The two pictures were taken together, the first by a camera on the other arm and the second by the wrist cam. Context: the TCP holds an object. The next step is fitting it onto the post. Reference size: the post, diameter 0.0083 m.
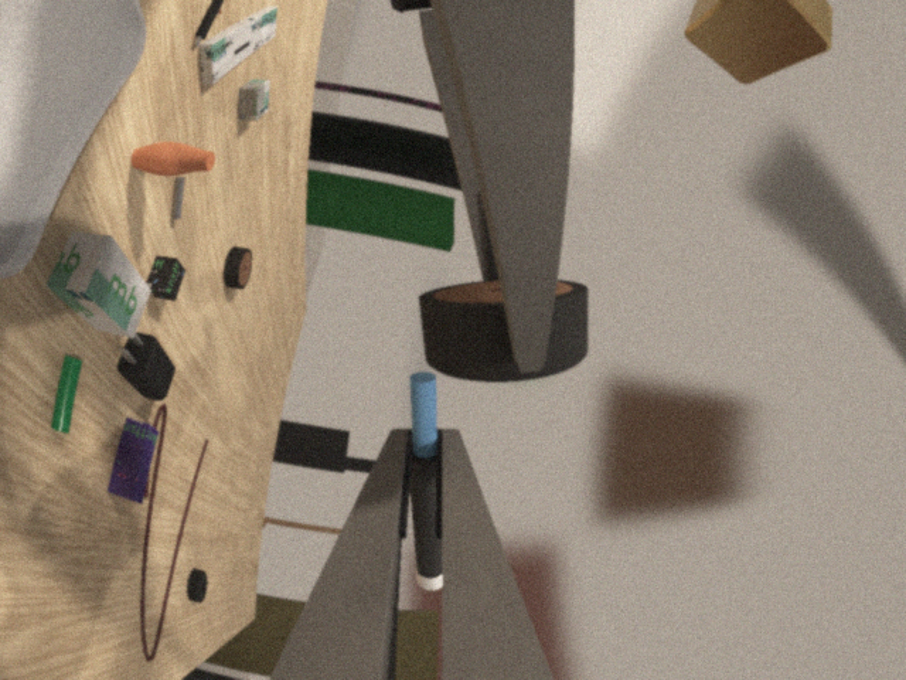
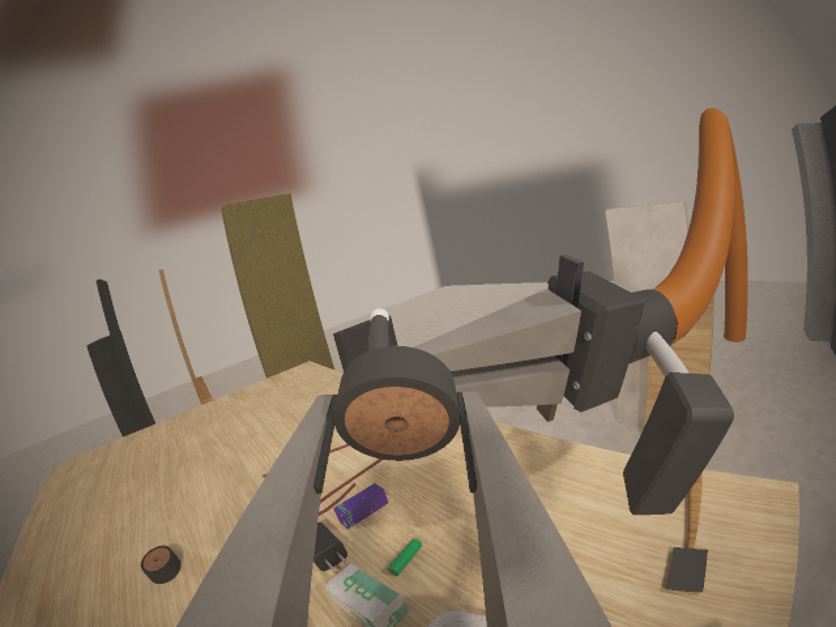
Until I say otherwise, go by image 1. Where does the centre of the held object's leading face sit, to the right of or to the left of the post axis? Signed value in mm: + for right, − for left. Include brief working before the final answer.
Leading end at [506, 352], post at [422, 377]
Gap along the axis ≈ 12.2 mm
Pushed straight on, it lands at [504, 391]
Its miss has a component of 81.5 px right
Scale that way ≈ 3.33 px/mm
Offset = 81.5 / 3.33 = 24.5 mm
Final answer: 24.5
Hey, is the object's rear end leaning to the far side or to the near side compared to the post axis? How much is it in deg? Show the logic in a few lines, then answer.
If it were straight, the object would be seen about 69° from end-on
It's seen about 72° from end-on
Its rear end leans 72 - 69 = 3° to the far side, so its leading end points to the near side
Final answer: Far side, 3 degrees
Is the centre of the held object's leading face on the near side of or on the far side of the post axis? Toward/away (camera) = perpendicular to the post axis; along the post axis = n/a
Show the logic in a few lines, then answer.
Image 1: leading end at [506, 352], post at [422, 377]
Image 2: leading end at [397, 391], post at [377, 417]
Let g be the gap along the axis, d the offset away from image 1's camera, and s the offset to the right in image 1
s ≈ 24.5 mm
In image 1 it looks 6.1 mm out along the axis: 0.91 g + 0.41 d - 0.05 s = 6.1
In image 2 it looks 7.7 mm across the axis (right is positive): -1.0 d - 0.06 s = 7.7
Solving: g = 12.2 mm, d = -9.2 mm
Final answer: Near side
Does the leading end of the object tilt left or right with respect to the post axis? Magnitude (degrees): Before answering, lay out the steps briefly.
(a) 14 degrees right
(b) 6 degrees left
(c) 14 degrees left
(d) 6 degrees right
Leading end at [506, 352]
10 mm back along its center line: [504, 317]
If it were straight, that would be at [508, 317]
The difference has a component of 3.5 px left
At about 3.66 px/mm, that's 3.5 / 3.66 = 1.0 mm
Its rear end leans asin(1.0 / 10) = 6° that way, so its leading end points right
Final answer: d
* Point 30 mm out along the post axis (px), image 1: [420, 281]
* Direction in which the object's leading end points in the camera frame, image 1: [0.09, 0.96, 0.28]
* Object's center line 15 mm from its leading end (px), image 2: [396, 419]
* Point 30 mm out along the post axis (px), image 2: [377, 466]
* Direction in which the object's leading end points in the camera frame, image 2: [-0.01, -0.52, 0.85]
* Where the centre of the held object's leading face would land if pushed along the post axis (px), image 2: [396, 373]
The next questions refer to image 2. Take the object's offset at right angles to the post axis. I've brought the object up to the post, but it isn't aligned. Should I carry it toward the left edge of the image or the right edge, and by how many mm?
The left edge, 8.6 mm
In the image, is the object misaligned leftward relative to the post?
No
